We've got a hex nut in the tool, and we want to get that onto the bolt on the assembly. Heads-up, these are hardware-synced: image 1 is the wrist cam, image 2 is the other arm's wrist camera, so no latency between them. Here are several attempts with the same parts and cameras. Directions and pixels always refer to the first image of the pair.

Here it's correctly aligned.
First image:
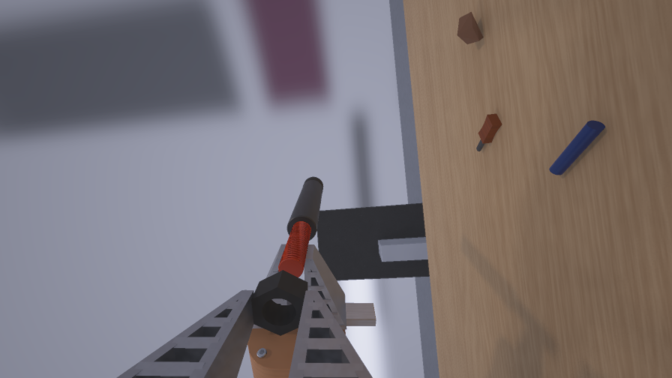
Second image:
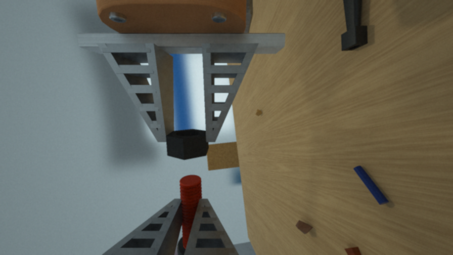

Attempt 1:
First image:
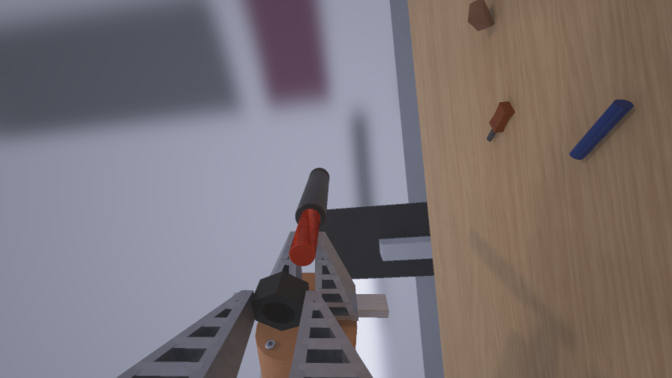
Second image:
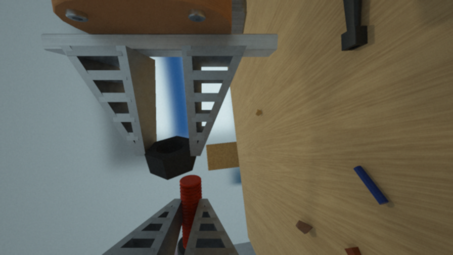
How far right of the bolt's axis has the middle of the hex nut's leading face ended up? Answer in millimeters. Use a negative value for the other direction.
-3

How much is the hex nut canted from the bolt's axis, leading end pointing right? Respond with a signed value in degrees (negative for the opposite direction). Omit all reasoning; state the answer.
1

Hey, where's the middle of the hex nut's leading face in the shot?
(285, 289)

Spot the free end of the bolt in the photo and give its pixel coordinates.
(302, 255)

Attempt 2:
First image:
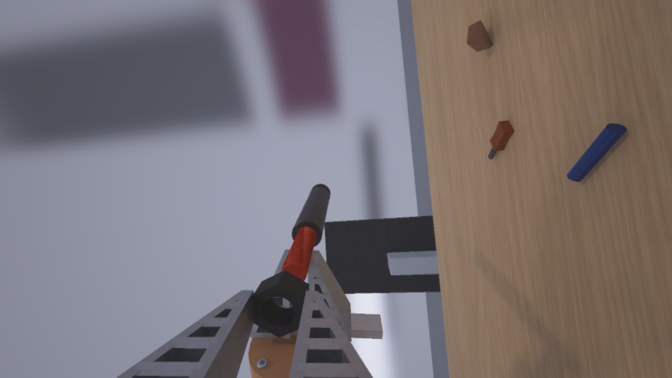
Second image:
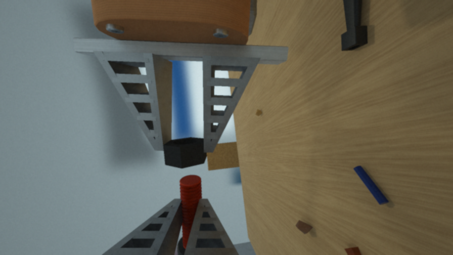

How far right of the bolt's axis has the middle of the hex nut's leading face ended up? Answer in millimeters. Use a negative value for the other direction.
0

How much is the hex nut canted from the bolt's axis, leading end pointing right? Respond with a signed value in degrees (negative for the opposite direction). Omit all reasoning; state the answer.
3

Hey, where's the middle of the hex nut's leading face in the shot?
(285, 294)

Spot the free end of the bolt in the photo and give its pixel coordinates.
(293, 274)

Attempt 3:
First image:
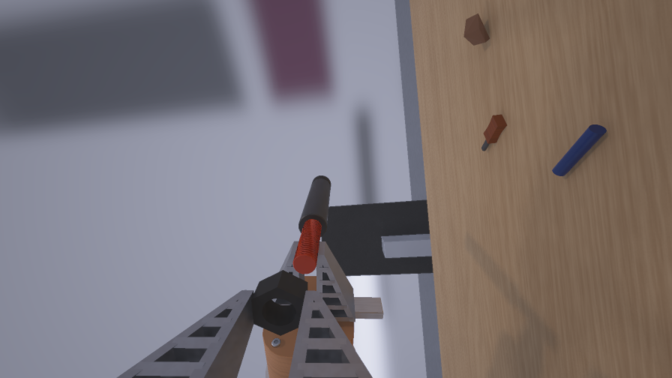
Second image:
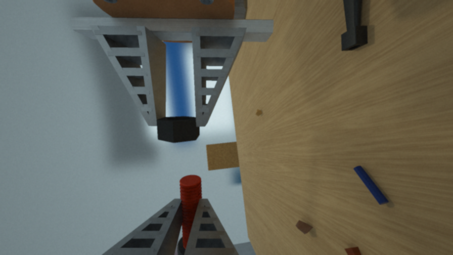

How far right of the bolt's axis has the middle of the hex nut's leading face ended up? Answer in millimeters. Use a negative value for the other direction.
-6

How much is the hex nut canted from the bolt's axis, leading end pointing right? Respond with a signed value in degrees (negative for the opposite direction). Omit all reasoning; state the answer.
-1

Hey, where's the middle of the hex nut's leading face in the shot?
(284, 292)

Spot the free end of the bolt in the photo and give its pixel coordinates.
(304, 264)

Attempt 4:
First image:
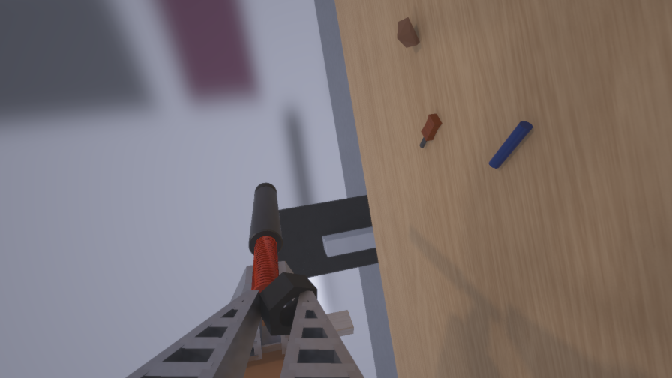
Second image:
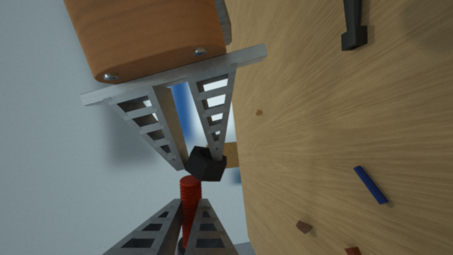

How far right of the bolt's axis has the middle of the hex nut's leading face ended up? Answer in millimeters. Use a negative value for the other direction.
7

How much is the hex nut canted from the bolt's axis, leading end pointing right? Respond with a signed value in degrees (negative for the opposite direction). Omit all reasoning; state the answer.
-20

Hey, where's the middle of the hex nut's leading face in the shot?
(283, 294)

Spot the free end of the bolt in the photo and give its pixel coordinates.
(265, 295)
